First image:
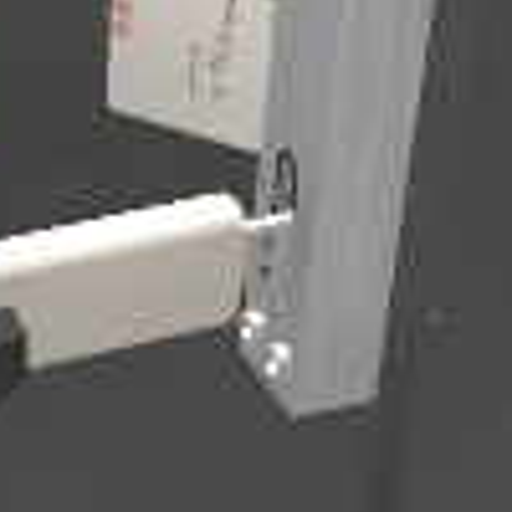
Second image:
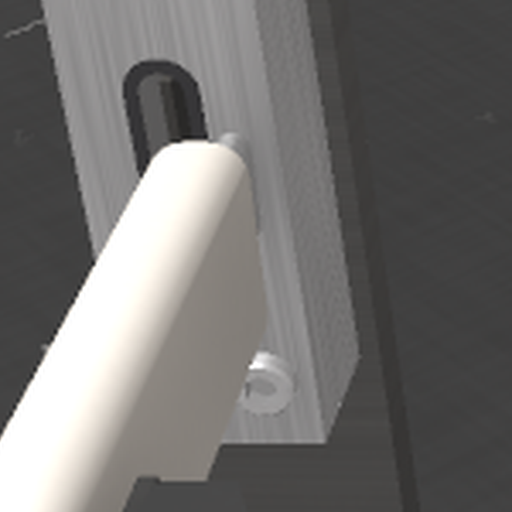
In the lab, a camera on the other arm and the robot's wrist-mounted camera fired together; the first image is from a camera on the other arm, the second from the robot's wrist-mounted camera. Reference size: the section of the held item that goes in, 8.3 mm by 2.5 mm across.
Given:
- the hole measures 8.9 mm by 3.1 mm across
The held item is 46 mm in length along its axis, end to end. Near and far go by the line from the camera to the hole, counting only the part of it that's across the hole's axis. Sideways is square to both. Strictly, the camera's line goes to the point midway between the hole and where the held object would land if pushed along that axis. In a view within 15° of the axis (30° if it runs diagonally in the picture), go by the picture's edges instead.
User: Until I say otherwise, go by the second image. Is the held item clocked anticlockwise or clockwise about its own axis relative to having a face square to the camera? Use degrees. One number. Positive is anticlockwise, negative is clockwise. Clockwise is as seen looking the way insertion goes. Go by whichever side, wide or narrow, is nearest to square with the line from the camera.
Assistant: 28
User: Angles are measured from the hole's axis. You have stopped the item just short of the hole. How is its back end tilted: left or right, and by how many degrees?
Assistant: Right, 2°
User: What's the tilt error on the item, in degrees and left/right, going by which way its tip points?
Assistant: 2° left
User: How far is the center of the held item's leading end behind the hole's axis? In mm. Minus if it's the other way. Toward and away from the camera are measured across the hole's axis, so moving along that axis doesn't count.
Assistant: 0.2
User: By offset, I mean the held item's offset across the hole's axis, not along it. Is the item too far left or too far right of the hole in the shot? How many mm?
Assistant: Right, 5.7 mm
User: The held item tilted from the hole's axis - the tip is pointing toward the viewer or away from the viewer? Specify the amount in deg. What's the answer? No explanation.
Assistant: Away, 2°
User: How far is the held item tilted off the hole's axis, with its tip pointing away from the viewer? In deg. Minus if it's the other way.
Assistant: 2
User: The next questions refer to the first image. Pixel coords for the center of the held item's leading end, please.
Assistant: [288, 244]
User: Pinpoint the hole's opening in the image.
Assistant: [285, 195]
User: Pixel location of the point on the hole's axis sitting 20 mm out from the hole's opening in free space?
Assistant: [114, 227]
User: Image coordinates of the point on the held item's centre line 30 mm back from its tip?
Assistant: [32, 301]
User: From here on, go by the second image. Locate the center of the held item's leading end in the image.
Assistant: [238, 185]
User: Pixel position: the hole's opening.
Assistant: [168, 132]
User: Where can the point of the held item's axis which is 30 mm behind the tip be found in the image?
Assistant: [105, 471]
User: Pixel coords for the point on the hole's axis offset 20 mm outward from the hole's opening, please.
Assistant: [61, 302]
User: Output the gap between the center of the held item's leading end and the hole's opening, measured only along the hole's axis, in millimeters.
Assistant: 1.4 mm
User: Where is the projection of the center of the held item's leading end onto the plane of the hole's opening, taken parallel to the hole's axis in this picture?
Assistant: [244, 174]
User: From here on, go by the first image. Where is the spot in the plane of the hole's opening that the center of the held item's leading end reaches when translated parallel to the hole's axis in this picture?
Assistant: [300, 242]
